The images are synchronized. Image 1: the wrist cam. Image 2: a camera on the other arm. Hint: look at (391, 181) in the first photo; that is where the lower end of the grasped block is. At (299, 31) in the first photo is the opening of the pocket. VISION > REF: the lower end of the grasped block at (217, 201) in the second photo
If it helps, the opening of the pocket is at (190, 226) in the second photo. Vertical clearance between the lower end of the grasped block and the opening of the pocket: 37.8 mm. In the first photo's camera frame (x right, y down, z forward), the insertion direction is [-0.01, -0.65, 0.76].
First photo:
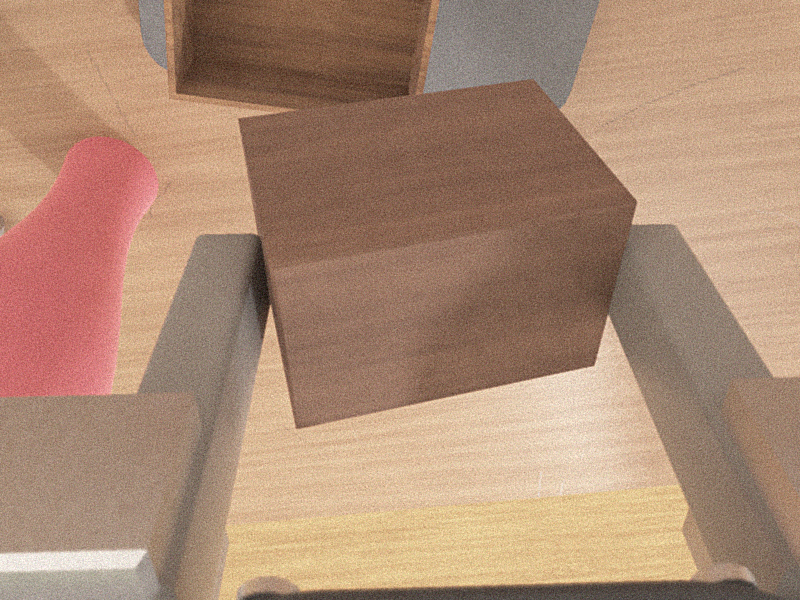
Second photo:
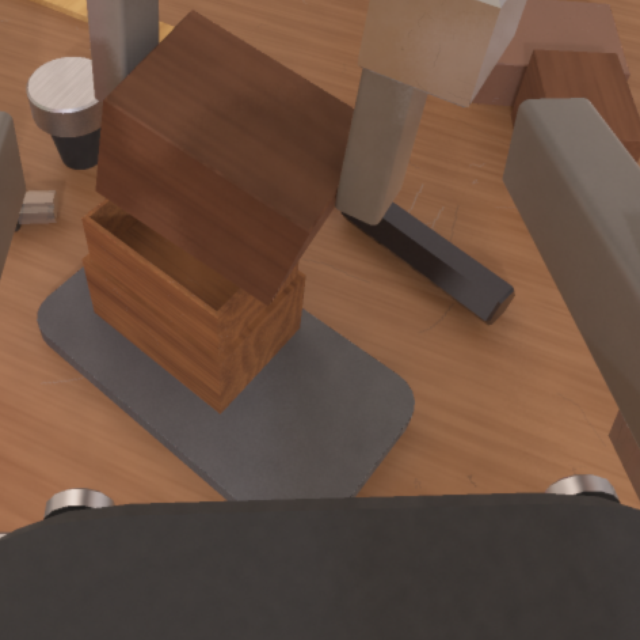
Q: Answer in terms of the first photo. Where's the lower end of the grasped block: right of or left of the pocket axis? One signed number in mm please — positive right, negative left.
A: 21
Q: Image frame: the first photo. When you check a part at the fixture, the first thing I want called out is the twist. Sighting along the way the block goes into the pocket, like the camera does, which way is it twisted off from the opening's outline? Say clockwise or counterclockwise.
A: counterclockwise
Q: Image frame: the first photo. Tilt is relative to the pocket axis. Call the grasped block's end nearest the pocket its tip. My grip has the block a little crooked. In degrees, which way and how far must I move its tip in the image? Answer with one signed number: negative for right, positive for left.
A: -15°
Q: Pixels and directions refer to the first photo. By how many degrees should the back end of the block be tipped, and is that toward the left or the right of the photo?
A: 15°, toward the left.
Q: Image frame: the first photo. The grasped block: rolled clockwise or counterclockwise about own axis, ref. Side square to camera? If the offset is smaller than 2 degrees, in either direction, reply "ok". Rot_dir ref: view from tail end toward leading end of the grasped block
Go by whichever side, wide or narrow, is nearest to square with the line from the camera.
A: clockwise
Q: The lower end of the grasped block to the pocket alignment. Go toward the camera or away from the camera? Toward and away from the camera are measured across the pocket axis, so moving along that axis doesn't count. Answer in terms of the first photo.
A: toward
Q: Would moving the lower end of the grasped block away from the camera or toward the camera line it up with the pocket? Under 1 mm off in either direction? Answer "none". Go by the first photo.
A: toward
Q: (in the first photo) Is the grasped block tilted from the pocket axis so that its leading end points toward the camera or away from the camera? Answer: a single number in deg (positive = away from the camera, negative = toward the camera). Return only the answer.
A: 0
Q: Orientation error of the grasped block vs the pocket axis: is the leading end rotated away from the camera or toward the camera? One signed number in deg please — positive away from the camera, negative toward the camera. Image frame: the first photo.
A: 0
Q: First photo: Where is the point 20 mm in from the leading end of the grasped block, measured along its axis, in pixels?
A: (421, 246)
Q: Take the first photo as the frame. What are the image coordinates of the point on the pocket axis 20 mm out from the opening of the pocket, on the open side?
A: (290, 70)
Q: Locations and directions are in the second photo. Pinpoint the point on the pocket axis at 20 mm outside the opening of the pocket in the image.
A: (187, 183)
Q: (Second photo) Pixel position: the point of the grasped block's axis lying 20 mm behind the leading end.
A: (231, 159)
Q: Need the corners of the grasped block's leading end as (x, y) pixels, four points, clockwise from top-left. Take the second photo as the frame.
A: (172, 109), (330, 210), (266, 304), (98, 191)
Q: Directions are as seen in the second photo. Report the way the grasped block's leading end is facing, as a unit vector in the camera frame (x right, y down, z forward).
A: [-0.18, 0.51, 0.84]
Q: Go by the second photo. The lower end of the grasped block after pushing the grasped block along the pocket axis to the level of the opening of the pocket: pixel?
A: (219, 284)
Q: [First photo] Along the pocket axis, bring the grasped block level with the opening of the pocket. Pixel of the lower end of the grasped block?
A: (391, 92)
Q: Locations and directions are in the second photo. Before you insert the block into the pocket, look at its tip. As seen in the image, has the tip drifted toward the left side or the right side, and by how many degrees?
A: The left side, 10 degrees
